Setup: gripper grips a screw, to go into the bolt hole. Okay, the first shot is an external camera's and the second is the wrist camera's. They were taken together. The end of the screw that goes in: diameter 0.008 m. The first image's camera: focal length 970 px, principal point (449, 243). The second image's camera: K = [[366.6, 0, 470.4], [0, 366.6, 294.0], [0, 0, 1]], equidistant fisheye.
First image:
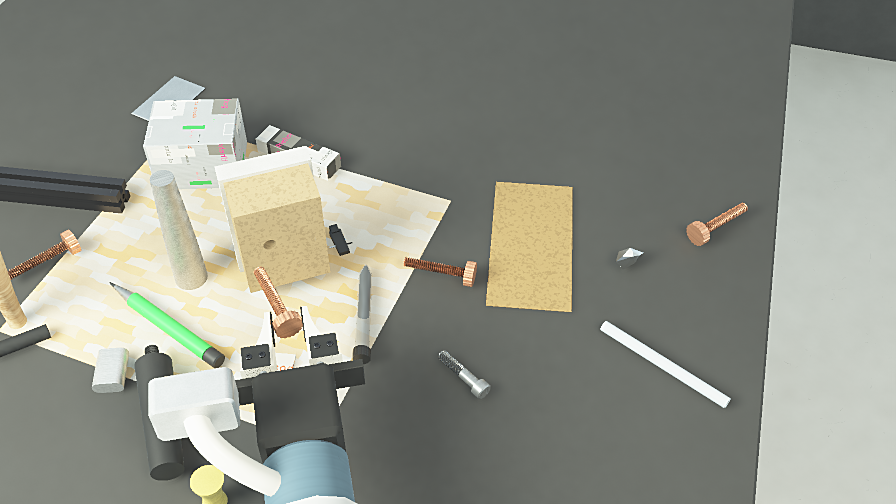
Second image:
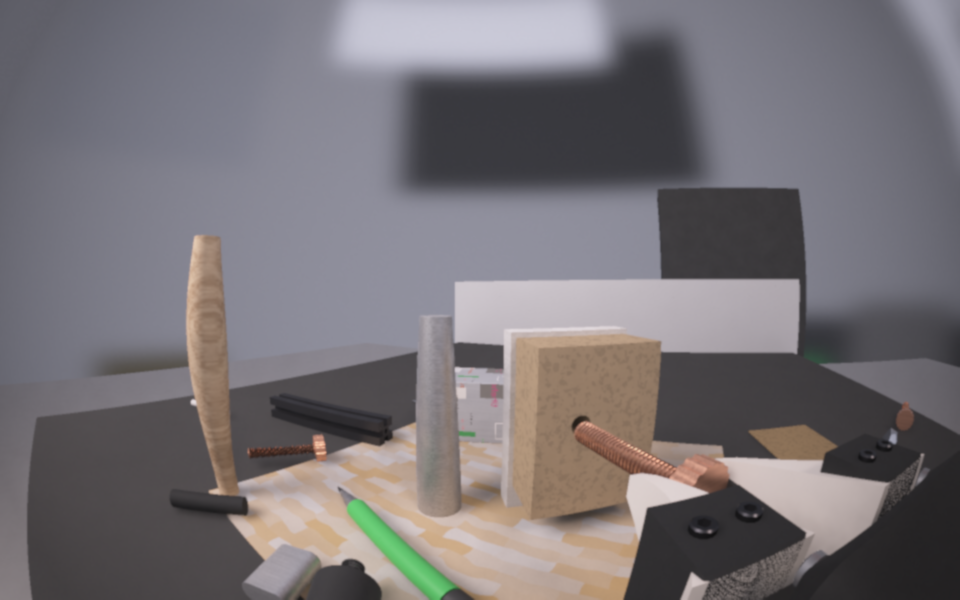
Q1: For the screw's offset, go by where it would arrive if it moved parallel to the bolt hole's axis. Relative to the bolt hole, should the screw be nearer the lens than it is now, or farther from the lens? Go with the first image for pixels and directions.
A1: Farther
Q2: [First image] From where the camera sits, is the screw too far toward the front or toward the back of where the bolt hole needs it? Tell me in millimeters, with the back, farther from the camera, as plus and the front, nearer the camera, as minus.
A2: -10.1 mm
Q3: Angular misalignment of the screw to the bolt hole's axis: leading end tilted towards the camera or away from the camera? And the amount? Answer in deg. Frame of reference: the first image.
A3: towards, 0.7 degrees
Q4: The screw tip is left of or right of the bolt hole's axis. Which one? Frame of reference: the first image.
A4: left
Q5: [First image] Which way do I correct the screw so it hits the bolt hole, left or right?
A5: right
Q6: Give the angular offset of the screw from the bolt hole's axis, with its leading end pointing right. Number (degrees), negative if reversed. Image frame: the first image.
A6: -8.8
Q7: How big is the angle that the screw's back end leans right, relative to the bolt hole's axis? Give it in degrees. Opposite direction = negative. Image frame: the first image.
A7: 8.8
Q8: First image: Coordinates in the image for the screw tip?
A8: (258, 270)
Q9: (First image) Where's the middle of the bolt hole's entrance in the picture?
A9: (270, 244)
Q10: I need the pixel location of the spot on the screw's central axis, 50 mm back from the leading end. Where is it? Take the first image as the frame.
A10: (286, 322)
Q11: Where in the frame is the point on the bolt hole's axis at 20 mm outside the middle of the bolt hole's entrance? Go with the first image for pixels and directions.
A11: (276, 265)
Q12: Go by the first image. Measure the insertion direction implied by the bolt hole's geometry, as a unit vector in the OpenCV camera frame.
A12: [-0.34, -0.71, 0.62]
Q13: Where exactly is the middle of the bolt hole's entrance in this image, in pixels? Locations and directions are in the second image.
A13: (581, 425)
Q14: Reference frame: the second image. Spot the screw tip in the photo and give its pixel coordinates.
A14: (583, 431)
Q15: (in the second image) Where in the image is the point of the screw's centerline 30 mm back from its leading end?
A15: (639, 464)
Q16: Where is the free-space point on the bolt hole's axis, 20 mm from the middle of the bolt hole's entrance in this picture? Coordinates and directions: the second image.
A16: (601, 442)
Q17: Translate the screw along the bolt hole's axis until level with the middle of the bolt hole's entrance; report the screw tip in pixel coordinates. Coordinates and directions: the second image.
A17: (554, 407)
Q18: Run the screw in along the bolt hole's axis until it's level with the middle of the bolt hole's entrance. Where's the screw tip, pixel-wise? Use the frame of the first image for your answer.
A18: (250, 240)
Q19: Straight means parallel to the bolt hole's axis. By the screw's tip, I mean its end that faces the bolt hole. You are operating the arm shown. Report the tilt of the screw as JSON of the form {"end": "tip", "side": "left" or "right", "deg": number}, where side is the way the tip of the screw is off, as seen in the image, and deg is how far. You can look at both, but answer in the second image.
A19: {"end": "tip", "side": "left", "deg": 8.9}
